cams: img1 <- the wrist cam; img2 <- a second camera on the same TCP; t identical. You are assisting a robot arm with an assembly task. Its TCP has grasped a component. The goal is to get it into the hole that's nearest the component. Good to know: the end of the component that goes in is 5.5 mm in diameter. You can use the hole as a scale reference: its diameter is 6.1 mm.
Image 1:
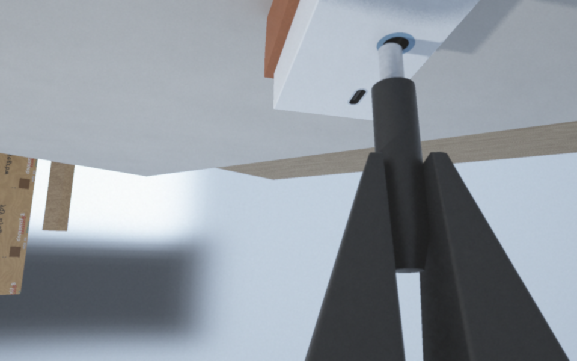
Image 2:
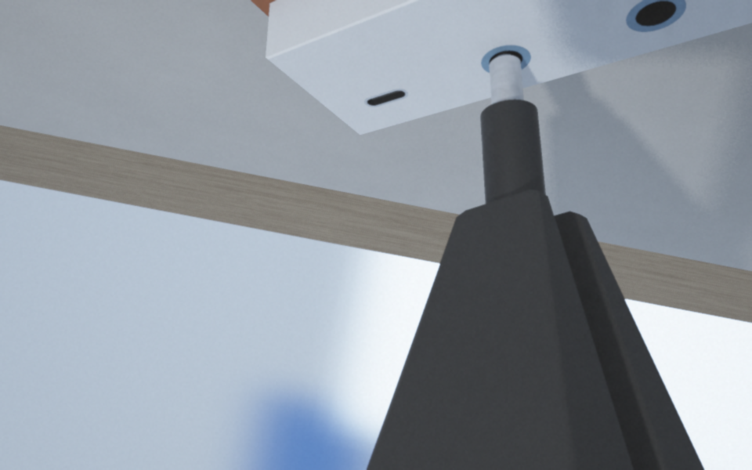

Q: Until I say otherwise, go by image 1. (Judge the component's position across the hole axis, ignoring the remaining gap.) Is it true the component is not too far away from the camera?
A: Yes

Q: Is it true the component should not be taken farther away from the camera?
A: No

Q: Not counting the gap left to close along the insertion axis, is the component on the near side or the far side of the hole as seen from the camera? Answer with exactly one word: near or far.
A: near

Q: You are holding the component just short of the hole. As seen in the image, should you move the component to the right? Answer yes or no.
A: Yes
